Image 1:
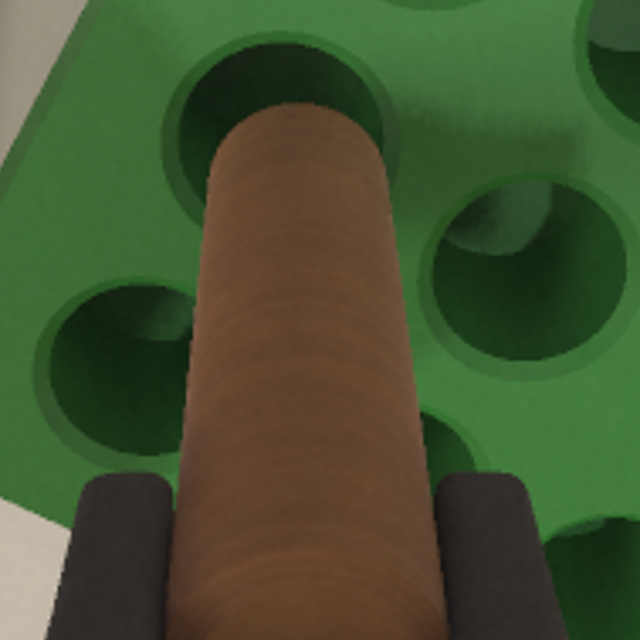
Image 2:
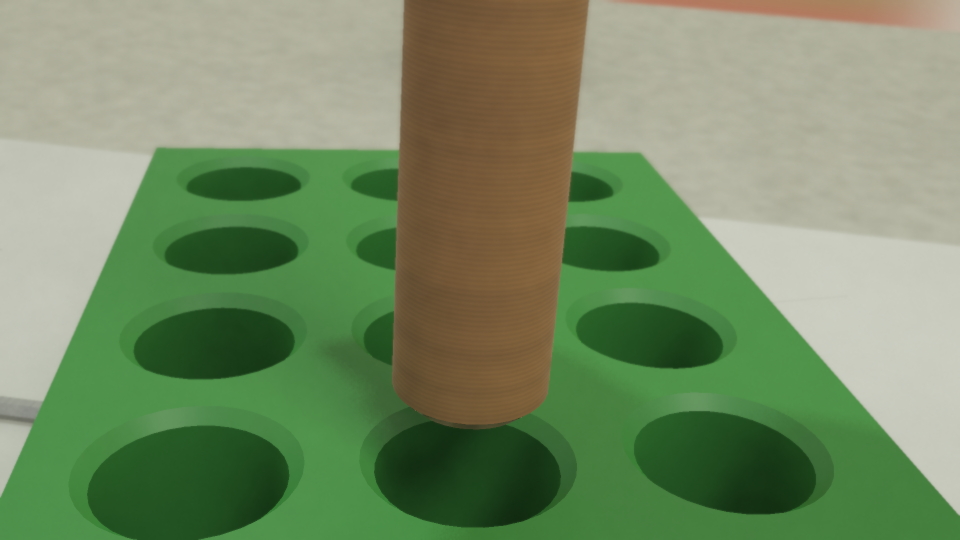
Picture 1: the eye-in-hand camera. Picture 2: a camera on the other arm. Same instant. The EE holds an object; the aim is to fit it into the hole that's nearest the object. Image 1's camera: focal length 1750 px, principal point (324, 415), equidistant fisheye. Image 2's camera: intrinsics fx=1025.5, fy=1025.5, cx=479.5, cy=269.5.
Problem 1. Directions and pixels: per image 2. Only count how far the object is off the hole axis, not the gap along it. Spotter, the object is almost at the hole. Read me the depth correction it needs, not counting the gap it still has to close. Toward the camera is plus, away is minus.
+2.1 mm
